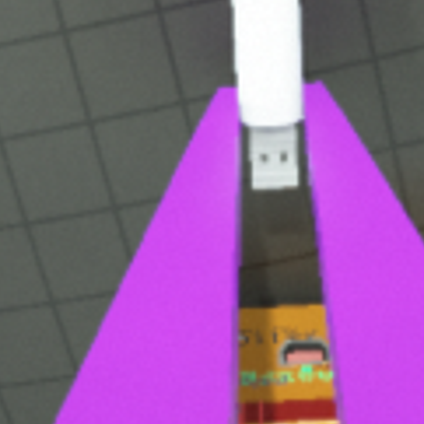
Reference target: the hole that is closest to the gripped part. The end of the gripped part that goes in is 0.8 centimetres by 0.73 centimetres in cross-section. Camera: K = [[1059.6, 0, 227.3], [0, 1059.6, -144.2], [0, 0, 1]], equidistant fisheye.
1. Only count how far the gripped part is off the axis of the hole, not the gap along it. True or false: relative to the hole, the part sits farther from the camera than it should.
True

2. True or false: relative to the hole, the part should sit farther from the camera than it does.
False

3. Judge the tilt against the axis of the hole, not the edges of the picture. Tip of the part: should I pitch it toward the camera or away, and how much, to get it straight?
Away, 6°

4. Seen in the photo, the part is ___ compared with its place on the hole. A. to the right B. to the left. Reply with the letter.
B

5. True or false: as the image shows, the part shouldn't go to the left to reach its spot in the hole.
True
